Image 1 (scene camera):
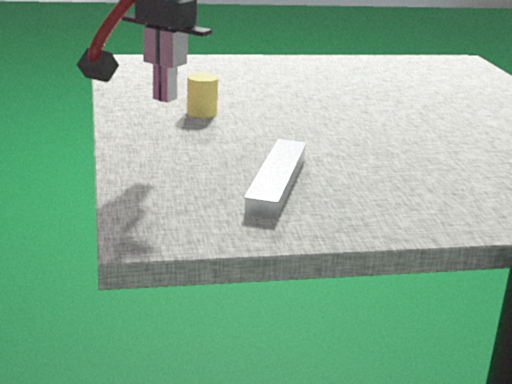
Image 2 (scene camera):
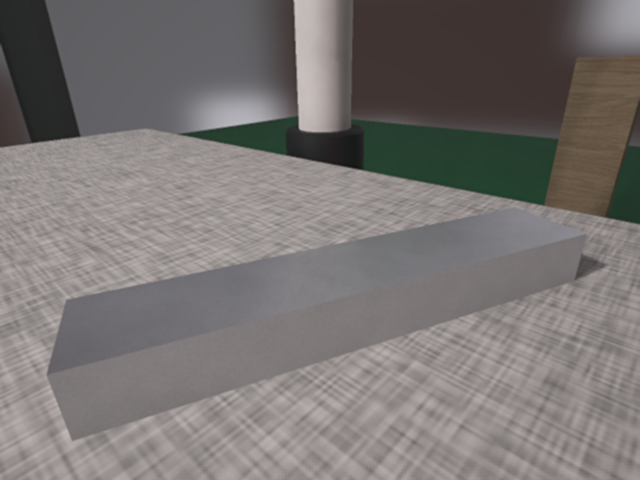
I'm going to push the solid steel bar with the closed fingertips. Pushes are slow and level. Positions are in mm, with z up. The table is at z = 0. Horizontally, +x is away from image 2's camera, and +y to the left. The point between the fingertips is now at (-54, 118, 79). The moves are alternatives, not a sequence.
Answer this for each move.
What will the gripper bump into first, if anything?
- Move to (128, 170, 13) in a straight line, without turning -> The solid steel bar
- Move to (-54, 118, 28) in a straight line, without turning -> Nothing
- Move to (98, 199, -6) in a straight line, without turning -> The solid steel bar
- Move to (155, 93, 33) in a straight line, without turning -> Nothing
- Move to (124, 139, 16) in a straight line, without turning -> The solid steel bar
